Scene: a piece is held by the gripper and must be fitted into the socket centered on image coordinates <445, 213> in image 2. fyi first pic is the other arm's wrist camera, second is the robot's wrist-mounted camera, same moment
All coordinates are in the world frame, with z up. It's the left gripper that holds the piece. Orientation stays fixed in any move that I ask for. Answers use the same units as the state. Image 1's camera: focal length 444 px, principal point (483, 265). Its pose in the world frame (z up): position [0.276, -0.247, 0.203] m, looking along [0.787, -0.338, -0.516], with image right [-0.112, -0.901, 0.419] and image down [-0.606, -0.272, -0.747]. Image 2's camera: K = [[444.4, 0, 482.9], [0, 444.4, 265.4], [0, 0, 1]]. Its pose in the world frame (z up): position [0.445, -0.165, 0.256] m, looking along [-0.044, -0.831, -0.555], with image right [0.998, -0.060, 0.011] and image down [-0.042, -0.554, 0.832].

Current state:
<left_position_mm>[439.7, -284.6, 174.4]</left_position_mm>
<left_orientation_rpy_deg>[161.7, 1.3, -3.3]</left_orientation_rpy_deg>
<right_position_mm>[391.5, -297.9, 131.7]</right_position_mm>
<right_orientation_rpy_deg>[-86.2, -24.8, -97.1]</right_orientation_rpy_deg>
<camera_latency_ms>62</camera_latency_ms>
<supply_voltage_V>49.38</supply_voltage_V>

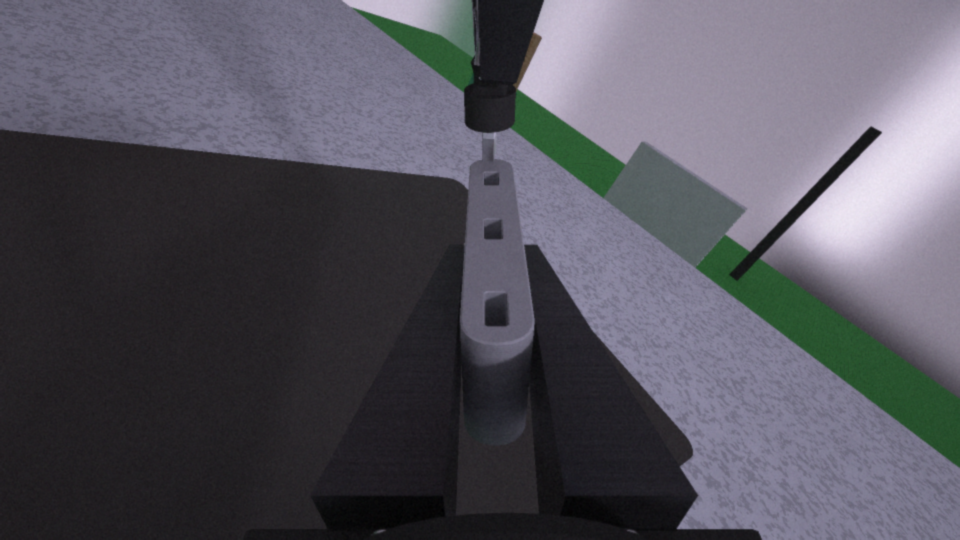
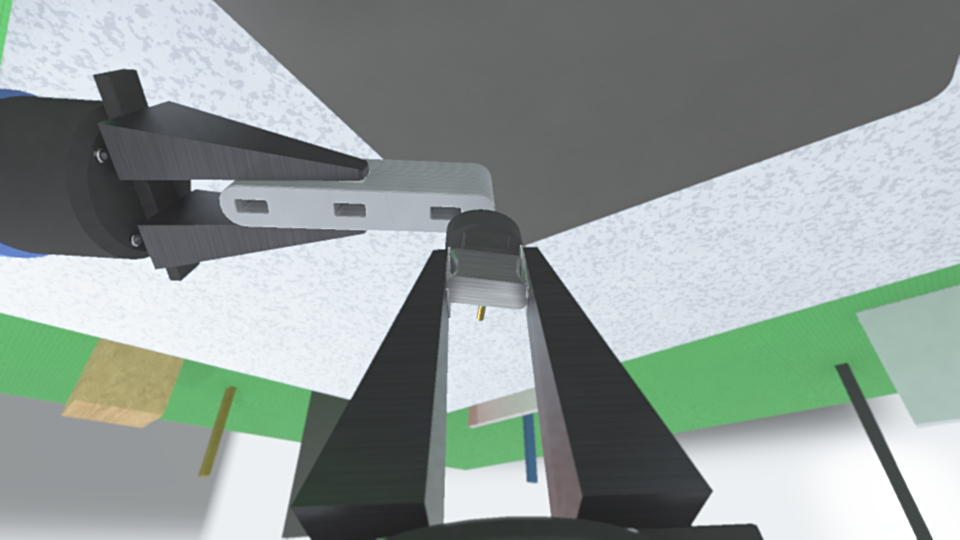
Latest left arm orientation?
[161.7, 1.3, -3.3]
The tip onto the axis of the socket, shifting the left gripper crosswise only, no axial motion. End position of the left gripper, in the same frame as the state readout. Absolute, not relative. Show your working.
Now at [439.7, -284.6, 174.4]
Move by [-14.1, 1.2, 0.1]
x: 439.7 - 14.1 = 425.6
y: -284.6 + 1.2 = -283.4
z: 174.4 + 0.1 = 174.5
=> [425.6, -283.4, 174.5]
